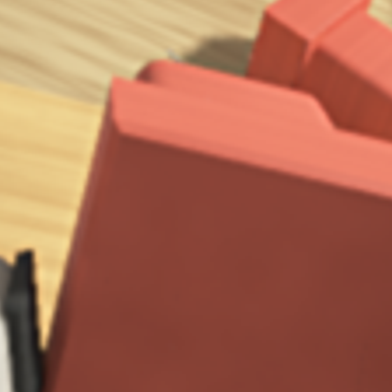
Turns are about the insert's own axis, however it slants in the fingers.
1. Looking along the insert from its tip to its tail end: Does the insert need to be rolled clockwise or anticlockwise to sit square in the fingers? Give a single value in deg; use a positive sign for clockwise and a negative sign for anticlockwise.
+17
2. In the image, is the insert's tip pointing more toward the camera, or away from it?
away
